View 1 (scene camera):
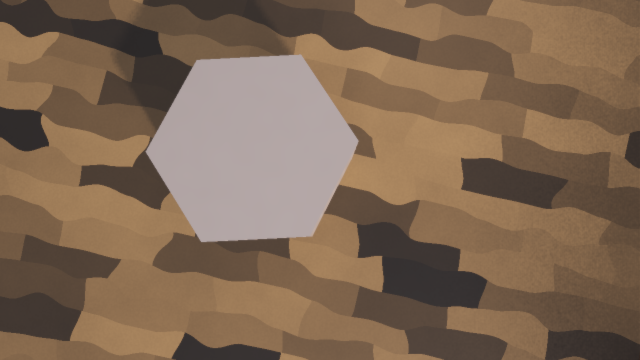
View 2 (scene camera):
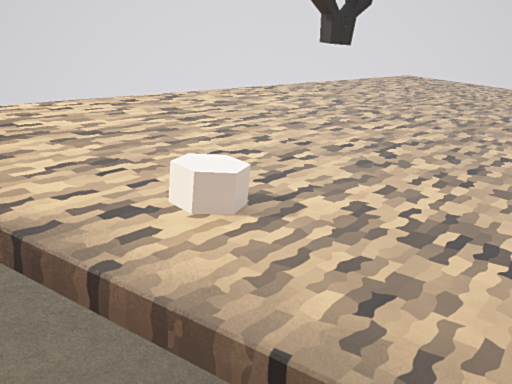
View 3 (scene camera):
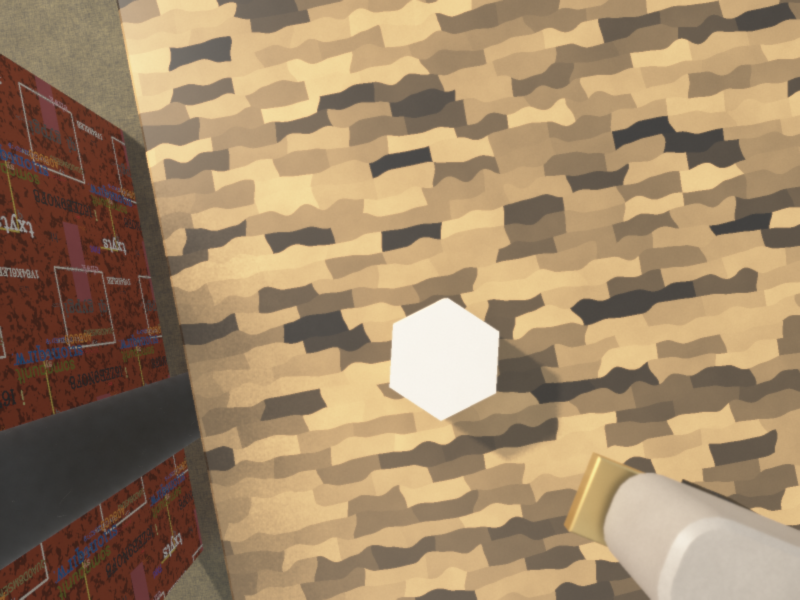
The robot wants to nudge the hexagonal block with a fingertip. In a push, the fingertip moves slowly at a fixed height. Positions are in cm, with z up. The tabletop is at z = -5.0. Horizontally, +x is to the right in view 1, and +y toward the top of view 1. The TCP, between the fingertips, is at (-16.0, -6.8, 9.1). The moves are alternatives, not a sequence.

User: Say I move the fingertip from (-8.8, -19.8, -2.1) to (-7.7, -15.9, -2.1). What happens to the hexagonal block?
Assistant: It slides, and turns counterclockwise by about 35° (seen from above).

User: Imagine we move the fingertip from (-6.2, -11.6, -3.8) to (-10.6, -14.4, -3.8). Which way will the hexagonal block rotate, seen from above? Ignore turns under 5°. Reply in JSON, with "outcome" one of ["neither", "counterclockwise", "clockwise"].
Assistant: {"outcome": "counterclockwise"}

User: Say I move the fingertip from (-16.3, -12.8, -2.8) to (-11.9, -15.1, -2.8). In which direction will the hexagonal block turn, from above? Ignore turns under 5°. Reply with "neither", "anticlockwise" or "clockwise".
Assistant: anticlockwise

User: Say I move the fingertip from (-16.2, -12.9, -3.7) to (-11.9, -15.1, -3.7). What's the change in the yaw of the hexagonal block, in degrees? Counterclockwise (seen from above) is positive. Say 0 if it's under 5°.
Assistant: 16

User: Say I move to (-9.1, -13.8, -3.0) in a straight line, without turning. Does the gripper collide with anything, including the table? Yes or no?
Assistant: Yes
